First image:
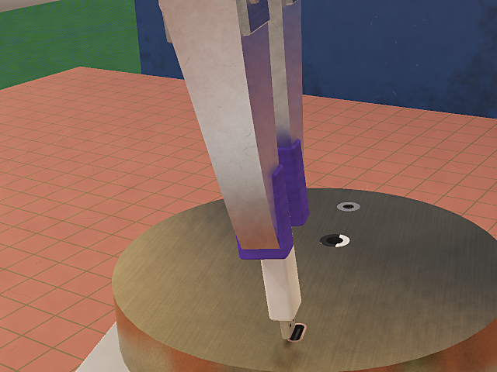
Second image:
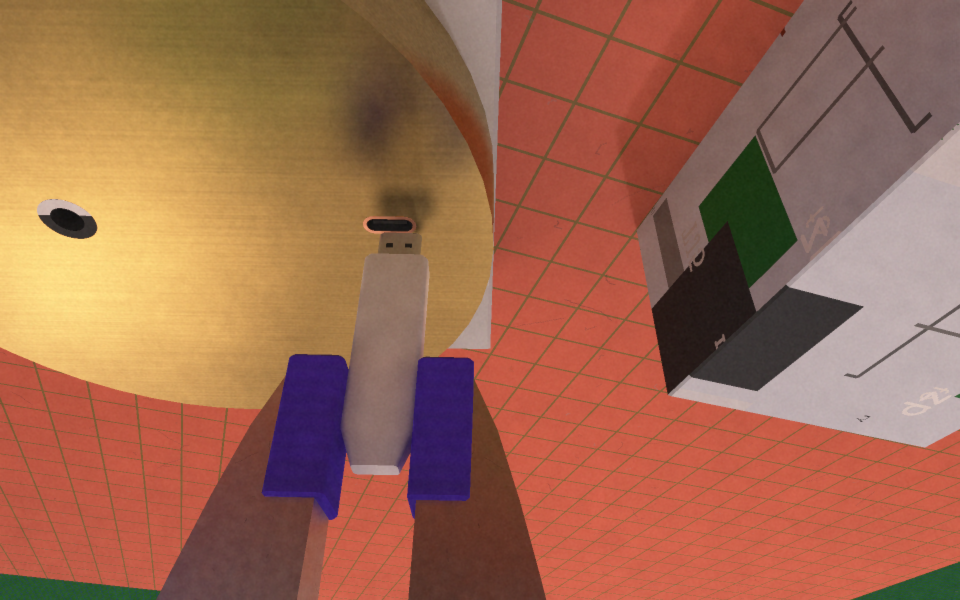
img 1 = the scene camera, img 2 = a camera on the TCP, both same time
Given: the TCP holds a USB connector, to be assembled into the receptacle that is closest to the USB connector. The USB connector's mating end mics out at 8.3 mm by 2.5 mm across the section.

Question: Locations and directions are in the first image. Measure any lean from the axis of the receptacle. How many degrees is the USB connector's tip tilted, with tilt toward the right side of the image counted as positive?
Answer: 5°

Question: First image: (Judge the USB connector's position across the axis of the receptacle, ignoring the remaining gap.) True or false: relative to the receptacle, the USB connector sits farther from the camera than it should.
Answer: False

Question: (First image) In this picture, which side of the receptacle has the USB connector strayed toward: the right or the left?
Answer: It has strayed toward the left.

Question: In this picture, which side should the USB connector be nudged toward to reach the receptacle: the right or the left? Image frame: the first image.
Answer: It should be nudged toward the right.
